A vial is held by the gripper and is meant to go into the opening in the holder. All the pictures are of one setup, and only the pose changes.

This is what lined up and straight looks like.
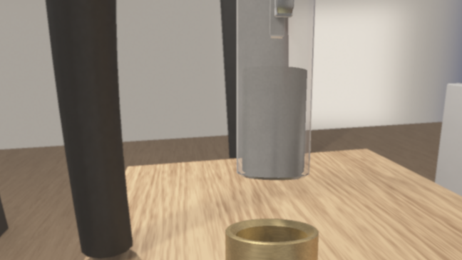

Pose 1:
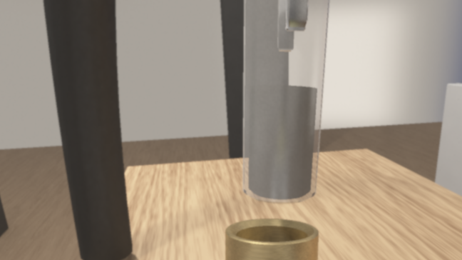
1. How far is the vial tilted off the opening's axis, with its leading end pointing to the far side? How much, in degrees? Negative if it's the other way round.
8
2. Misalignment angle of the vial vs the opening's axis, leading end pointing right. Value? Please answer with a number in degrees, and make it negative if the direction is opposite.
-1
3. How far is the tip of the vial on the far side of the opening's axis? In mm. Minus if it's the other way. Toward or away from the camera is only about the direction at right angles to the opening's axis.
-1.9

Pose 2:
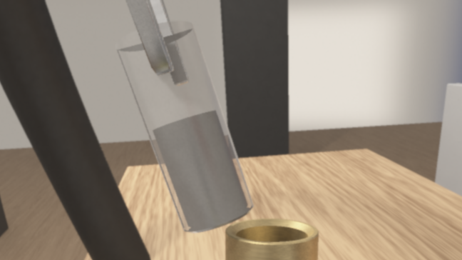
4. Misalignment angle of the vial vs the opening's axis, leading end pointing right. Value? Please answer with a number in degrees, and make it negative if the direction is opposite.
19
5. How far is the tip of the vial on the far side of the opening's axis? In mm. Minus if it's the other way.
-3.2

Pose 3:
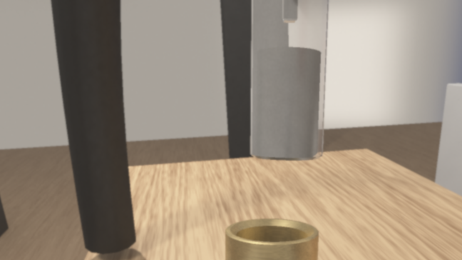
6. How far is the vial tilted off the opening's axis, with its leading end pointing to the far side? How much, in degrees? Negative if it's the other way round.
0
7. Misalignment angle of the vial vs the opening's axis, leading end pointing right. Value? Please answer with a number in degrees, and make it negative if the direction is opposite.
0
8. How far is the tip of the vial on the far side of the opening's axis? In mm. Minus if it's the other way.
2.8

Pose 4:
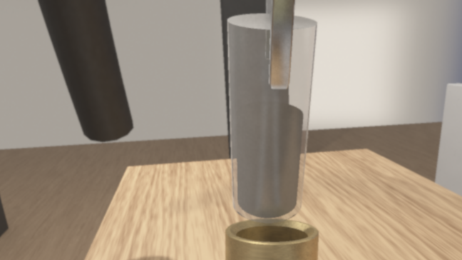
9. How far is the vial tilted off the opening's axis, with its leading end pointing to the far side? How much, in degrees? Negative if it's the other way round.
22
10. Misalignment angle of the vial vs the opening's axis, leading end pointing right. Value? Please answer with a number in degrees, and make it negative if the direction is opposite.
-1
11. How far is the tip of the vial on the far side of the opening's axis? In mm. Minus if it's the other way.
5.2

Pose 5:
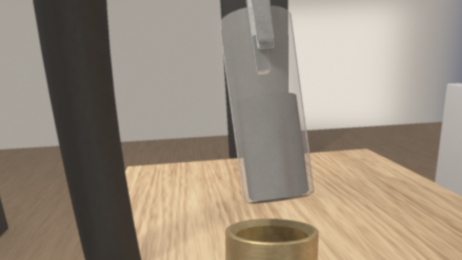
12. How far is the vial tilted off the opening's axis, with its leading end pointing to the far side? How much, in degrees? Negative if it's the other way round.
-8
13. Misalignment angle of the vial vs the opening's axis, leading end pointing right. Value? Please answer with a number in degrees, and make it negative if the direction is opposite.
9
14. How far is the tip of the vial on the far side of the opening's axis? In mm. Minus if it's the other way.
1.2

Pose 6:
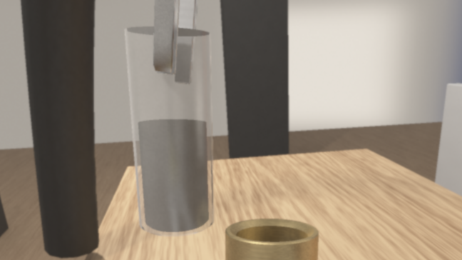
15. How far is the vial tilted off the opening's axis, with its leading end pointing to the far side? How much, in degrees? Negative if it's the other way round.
6

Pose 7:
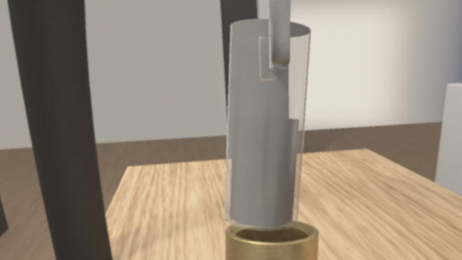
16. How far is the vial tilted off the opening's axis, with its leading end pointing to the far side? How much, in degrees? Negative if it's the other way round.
0
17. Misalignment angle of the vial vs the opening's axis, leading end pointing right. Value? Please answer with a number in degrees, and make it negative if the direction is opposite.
-2
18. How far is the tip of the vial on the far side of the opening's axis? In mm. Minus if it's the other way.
-4.4
